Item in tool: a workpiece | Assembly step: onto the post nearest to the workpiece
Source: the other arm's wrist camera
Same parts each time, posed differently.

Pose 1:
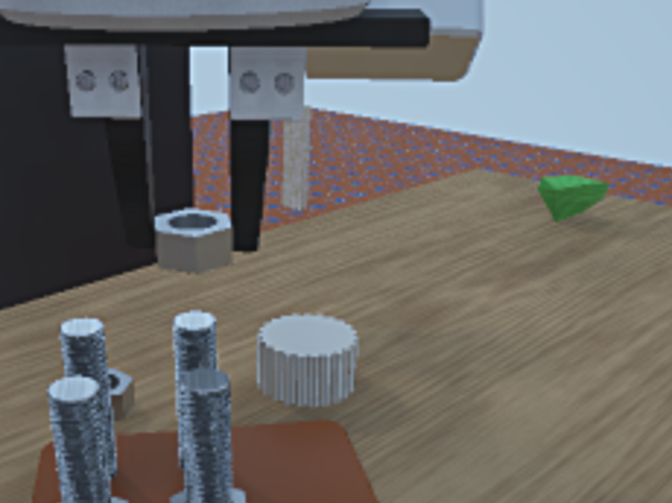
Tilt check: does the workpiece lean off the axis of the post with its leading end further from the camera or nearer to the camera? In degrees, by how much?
1 deg further

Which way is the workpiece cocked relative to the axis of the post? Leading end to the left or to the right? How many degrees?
0 deg

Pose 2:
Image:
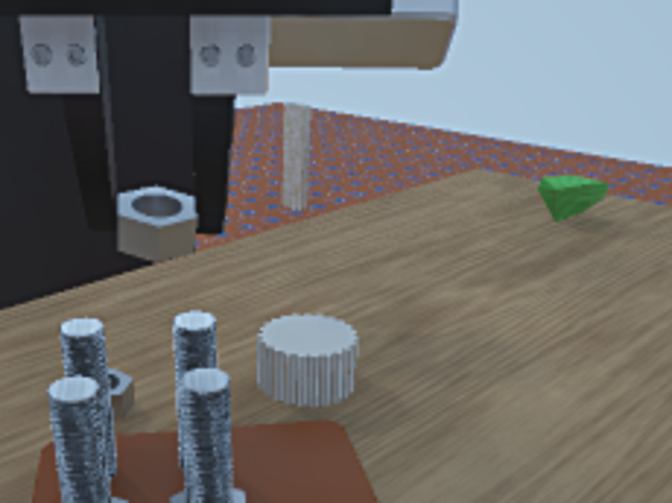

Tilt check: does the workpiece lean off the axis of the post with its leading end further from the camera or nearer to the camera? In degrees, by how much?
10 deg further

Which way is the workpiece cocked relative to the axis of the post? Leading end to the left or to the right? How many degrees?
5 deg left

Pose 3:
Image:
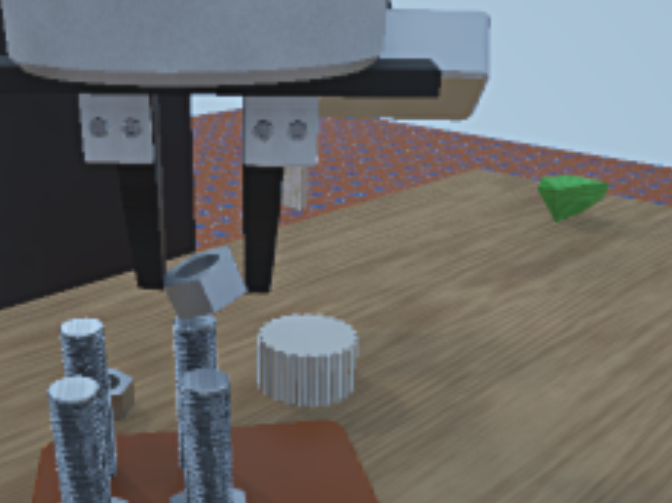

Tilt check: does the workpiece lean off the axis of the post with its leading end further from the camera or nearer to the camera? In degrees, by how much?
2 deg nearer

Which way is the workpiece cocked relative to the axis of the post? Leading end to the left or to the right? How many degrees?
22 deg right

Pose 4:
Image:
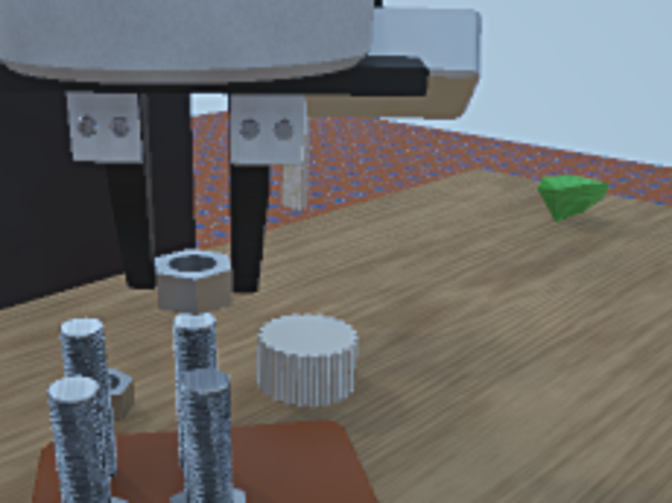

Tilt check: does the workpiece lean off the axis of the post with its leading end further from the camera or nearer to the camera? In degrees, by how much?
0 deg

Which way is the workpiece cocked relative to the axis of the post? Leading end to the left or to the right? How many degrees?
0 deg

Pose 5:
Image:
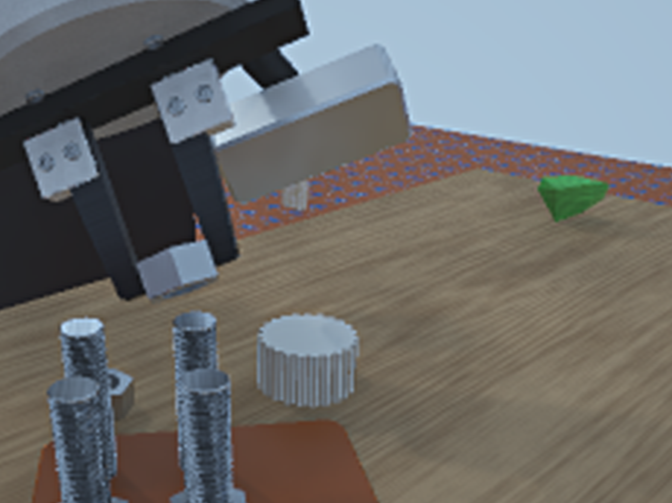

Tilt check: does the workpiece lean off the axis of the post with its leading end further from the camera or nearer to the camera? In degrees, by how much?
29 deg nearer

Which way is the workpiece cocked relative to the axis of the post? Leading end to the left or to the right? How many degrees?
17 deg right

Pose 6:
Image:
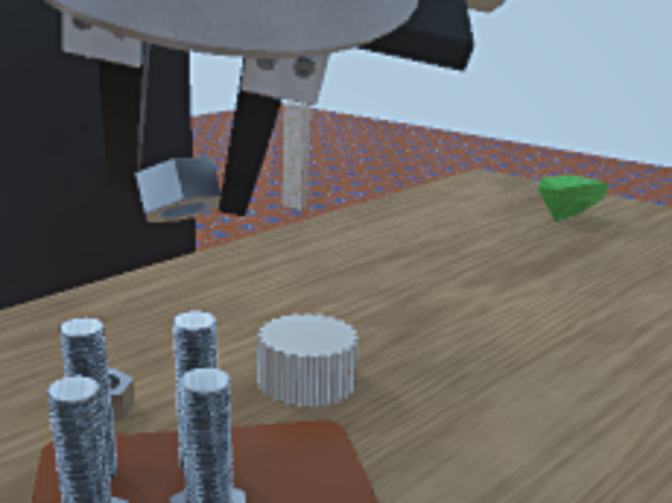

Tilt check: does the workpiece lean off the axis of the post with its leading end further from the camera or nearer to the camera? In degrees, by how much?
29 deg nearer

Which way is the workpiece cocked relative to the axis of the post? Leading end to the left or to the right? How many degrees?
11 deg right

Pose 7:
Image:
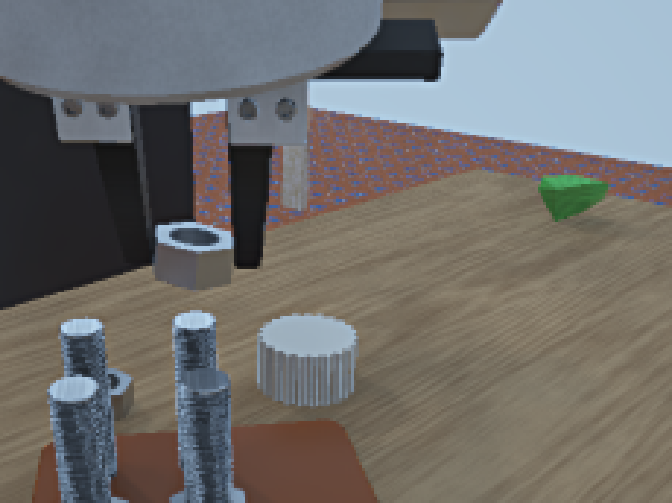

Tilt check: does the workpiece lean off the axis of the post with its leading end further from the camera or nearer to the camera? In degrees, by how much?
1 deg further

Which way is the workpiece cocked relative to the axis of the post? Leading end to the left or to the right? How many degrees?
7 deg left
